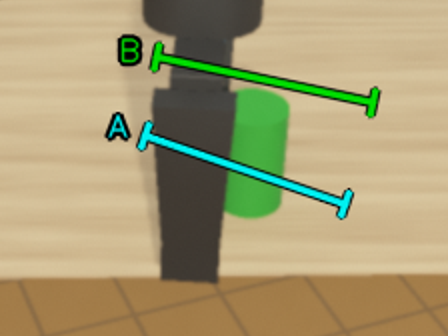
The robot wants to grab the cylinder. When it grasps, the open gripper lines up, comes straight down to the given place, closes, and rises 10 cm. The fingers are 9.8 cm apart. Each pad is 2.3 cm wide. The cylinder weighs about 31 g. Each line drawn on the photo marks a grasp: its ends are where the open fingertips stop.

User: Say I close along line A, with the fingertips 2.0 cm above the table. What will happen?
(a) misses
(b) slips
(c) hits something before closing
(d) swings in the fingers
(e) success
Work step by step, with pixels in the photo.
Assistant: Open fingertips: [145, 135] and [345, 204]
Way in: clear.
The fingers overlap it by 2.9 cm from their tips.
Width at the pads: 2.9 cm
Once gripped, the pads press on it head-on.
Weight: about 31 g
Center of mass: [251, 153], 0.7 cm horizontally from the middle of where it's gripped
The pads can hold that.
Answer: e
